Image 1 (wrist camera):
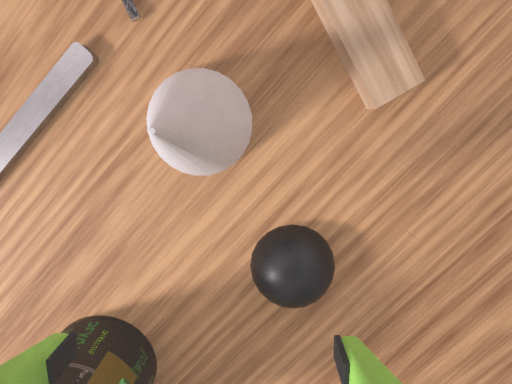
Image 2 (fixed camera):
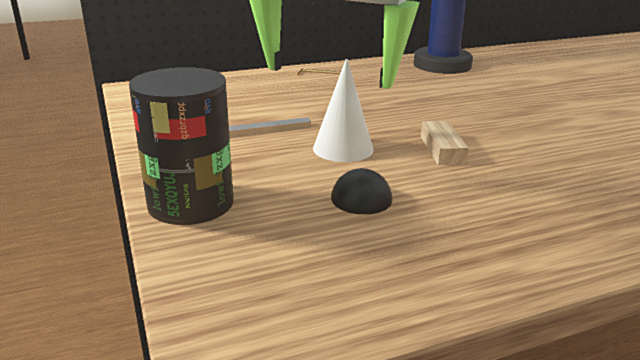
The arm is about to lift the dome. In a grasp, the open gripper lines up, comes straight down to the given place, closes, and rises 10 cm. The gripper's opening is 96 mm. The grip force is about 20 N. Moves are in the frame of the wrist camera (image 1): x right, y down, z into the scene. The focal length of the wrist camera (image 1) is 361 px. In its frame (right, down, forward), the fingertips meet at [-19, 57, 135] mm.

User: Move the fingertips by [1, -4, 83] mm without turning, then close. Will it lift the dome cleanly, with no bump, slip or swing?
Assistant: No.
